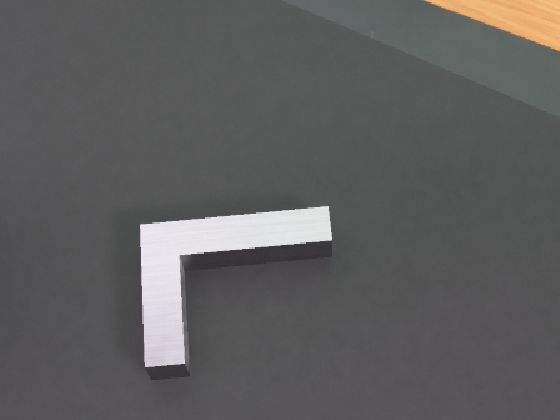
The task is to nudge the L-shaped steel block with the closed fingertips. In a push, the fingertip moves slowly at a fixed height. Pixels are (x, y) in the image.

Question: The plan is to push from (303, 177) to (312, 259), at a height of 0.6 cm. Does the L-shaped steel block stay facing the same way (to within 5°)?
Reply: No
